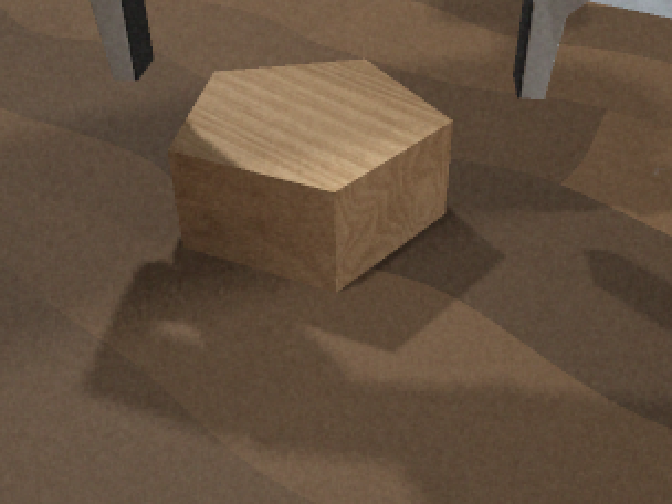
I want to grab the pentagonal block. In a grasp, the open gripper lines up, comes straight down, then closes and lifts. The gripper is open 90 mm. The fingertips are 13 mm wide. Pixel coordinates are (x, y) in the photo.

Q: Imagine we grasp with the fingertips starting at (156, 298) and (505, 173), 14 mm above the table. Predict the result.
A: A finger catches its edge, and pushes it aside.
